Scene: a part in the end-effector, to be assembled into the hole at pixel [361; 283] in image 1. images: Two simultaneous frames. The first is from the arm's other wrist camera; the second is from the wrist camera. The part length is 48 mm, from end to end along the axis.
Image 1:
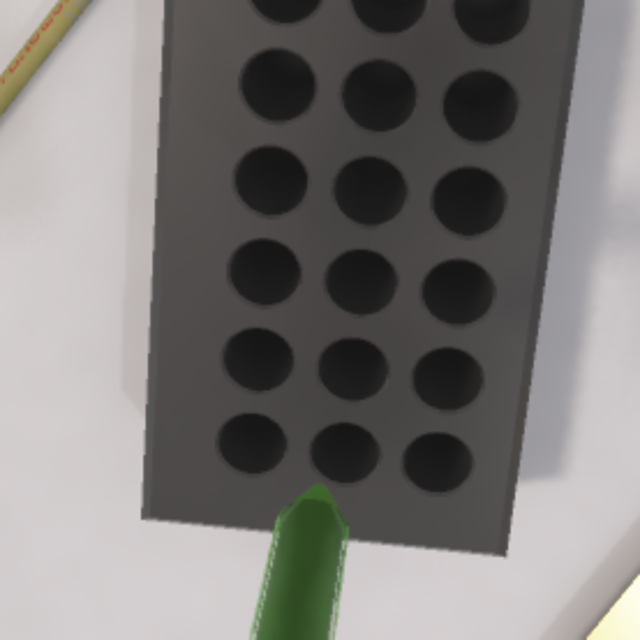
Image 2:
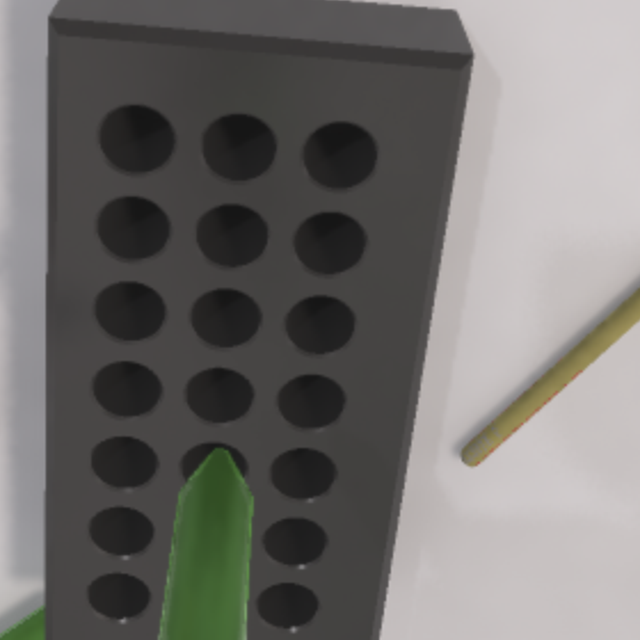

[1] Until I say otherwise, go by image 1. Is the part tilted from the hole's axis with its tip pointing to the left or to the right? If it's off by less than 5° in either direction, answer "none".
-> none

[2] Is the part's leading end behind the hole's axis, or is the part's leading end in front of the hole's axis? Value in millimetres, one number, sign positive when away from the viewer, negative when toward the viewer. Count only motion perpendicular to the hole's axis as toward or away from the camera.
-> 9

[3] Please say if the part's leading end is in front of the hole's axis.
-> No
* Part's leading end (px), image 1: x=319, y=491
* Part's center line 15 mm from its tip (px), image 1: x=304, y=570
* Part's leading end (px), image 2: x=220, y=455
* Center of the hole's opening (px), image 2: x=225, y=320
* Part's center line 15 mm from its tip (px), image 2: x=211, y=546
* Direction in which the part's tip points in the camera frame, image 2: [-0.02, -0.39, 0.92]
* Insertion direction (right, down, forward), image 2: [-0.02, -0.38, 0.92]
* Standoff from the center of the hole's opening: 42 mm
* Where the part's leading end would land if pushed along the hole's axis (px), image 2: x=237, y=273
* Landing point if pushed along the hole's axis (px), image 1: x=348, y=334
